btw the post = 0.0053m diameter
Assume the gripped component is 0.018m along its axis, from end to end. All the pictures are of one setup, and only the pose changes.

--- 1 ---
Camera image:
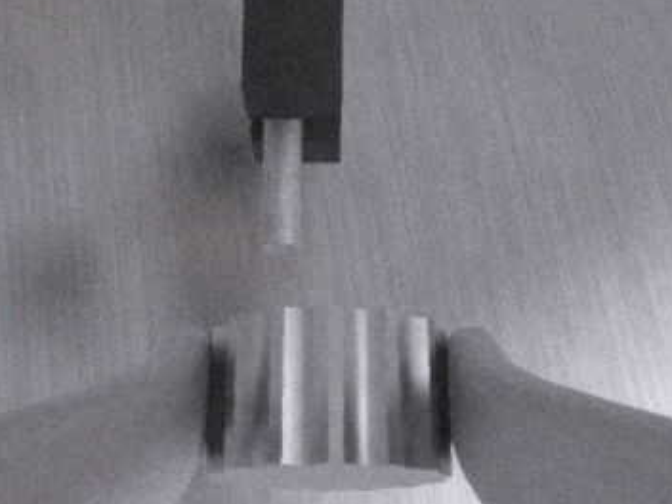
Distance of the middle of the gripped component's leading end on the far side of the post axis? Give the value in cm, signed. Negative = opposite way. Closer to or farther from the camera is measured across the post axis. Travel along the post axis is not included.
-0.06
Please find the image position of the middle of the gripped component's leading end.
(328,337)
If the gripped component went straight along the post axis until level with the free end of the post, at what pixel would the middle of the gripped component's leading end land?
(329,248)
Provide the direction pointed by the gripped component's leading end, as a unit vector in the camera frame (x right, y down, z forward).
[0.00, -0.94, 0.34]
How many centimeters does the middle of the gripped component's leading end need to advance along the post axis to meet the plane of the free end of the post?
1.23 cm

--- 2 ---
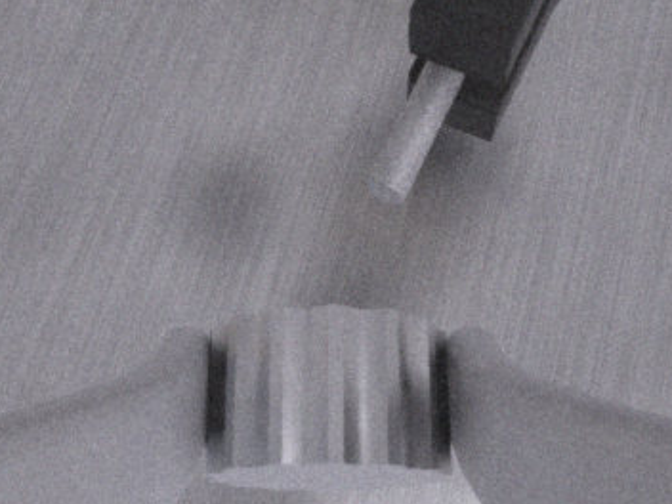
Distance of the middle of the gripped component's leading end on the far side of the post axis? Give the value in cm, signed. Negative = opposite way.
1.07
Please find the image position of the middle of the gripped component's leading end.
(328,337)
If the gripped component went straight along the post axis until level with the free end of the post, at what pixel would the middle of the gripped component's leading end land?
(384,222)
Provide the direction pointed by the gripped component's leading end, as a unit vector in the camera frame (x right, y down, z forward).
[0.00, -0.94, 0.34]
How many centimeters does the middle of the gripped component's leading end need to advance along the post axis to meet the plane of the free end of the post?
1.78 cm

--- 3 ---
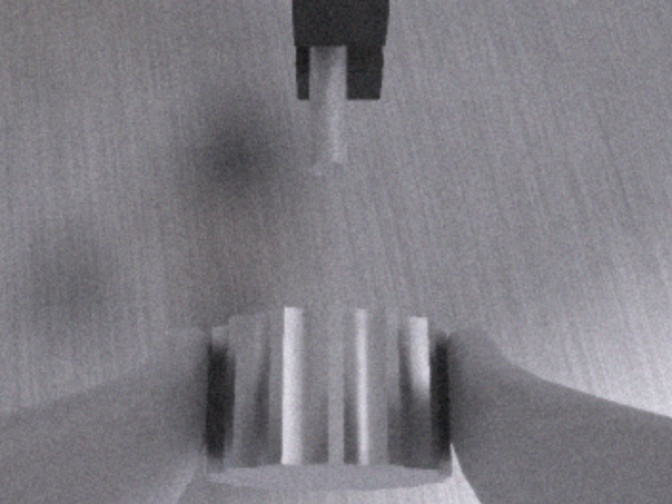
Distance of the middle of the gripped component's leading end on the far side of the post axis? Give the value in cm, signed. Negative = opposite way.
0.00
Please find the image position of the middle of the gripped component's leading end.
(328,337)
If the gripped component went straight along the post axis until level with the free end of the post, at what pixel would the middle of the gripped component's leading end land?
(328,170)
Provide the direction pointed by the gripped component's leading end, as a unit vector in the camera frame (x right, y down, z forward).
[0.00, -0.94, 0.34]
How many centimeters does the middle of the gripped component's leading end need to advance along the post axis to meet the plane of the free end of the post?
2.41 cm

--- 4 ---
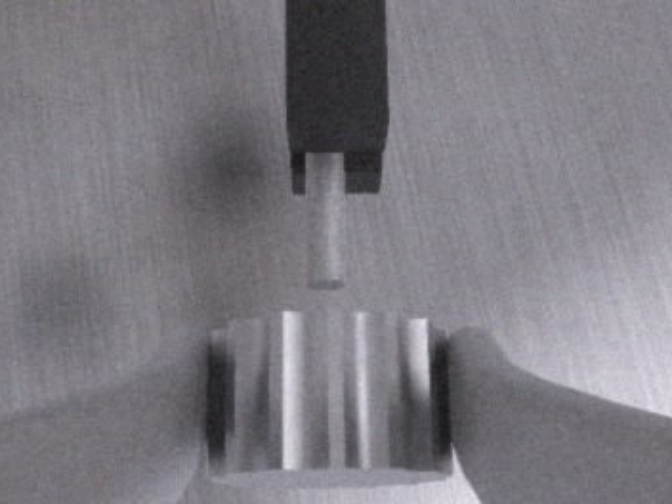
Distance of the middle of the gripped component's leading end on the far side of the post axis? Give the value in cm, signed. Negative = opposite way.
0.01
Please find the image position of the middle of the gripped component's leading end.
(327,337)
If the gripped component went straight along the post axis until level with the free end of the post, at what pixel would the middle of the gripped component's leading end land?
(326,285)
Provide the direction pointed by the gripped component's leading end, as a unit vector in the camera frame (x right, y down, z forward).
[-0.01, -0.95, 0.31]
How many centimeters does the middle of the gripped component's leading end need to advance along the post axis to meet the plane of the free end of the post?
0.72 cm

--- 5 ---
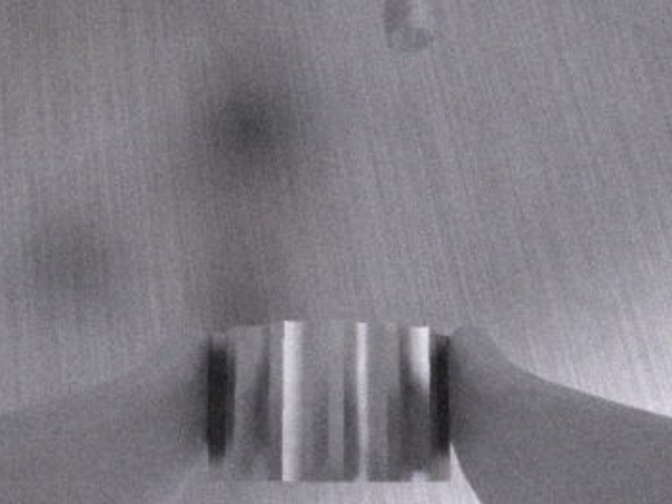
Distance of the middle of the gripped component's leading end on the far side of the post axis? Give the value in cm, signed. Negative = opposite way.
3.11
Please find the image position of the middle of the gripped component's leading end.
(328,338)
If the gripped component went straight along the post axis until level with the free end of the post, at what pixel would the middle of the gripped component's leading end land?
(328,160)
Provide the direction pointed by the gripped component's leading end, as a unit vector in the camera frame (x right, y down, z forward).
[0.00, -0.97, 0.23]
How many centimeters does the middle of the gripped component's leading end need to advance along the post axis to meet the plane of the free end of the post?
2.57 cm
